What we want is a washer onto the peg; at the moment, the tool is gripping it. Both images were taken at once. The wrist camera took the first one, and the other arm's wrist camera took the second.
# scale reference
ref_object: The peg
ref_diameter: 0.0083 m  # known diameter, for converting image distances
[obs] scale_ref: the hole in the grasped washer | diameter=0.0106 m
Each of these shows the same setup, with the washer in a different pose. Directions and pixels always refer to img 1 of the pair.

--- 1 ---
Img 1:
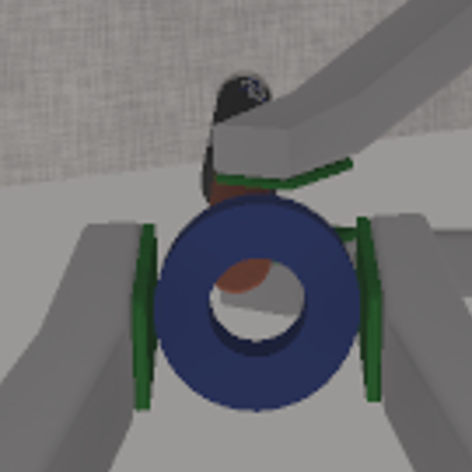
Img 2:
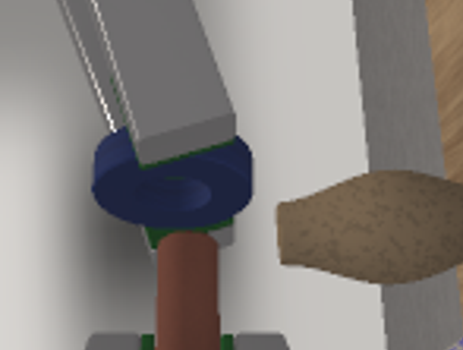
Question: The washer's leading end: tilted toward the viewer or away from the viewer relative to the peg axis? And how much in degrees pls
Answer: 0°
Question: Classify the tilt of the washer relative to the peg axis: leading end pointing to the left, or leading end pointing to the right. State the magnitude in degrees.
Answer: 0°
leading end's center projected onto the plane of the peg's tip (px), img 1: (257, 277)

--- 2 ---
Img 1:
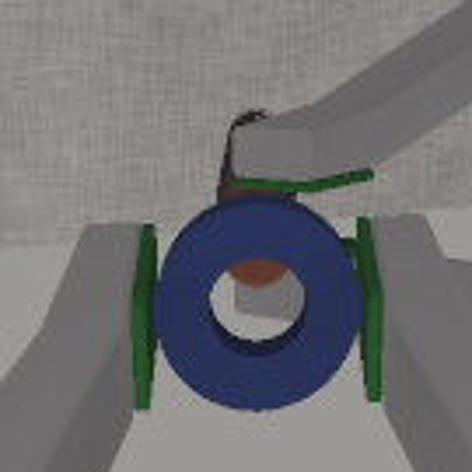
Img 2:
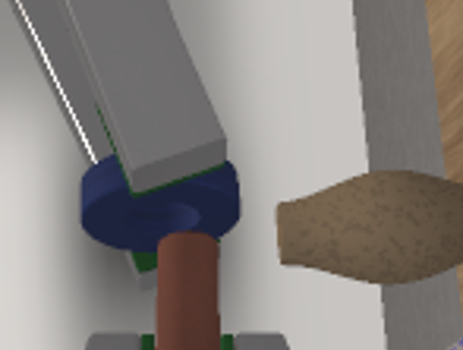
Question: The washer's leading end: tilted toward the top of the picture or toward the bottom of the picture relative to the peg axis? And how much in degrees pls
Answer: up, 4°
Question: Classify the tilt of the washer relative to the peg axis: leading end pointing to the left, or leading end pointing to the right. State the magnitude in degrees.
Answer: 0°
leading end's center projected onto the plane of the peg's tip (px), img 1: (257, 285)
